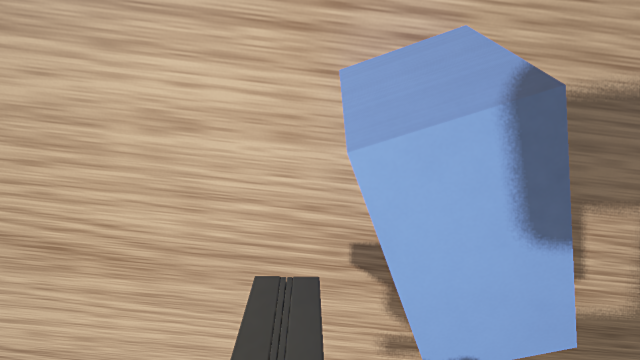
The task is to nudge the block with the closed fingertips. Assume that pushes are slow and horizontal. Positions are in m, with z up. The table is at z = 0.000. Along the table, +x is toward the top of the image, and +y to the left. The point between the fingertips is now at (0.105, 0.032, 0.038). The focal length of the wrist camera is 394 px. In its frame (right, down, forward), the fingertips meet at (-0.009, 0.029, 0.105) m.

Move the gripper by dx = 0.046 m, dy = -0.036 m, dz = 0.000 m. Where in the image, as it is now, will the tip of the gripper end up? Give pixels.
(453, 133)

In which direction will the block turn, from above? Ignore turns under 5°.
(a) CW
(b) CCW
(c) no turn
a
